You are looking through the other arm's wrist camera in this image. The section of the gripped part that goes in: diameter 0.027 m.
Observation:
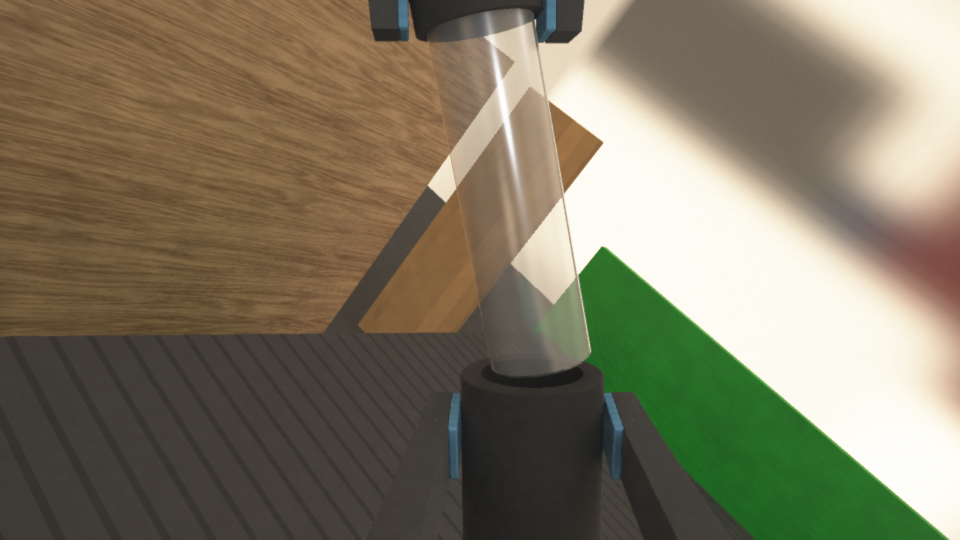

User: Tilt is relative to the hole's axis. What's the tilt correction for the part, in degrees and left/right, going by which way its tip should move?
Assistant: 10° left

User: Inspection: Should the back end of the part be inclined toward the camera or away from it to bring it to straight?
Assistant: The back end should be inclined 2° away from the camera.

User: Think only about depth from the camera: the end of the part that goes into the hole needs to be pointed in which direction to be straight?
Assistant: Toward the camera

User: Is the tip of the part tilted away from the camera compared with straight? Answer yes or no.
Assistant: yes

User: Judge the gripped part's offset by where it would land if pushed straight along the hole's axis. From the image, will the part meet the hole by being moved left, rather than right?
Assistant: Yes

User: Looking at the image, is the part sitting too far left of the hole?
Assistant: No

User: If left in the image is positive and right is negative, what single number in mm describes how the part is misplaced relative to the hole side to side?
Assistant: -3 mm

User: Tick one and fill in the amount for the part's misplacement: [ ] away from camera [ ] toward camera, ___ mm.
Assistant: Toward camera, 2 mm

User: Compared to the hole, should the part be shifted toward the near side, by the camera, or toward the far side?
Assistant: Toward the far side, 2 mm.
